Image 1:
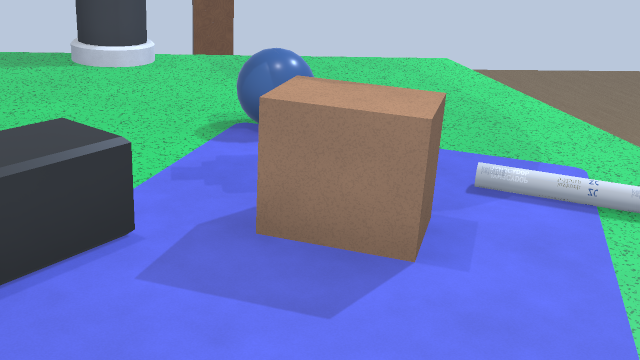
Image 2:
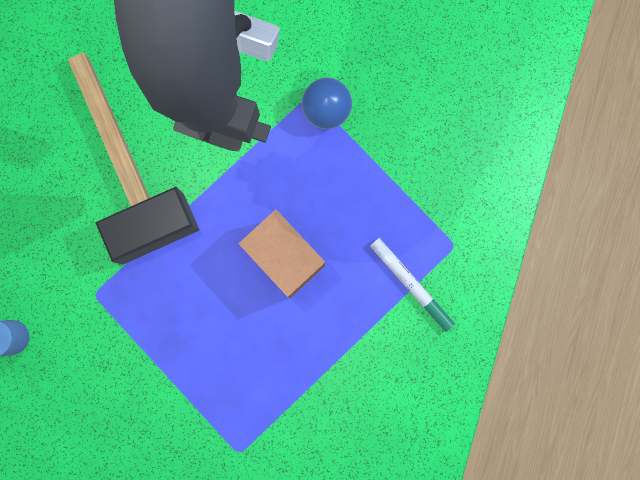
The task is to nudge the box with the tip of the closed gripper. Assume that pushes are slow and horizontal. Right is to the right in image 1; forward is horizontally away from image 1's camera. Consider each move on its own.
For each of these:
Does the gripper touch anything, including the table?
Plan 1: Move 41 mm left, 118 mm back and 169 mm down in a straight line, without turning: Yes
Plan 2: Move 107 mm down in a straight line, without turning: No
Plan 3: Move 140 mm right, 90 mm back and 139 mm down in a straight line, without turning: Yes
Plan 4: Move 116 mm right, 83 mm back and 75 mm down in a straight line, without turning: No
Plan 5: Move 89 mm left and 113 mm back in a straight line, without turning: No
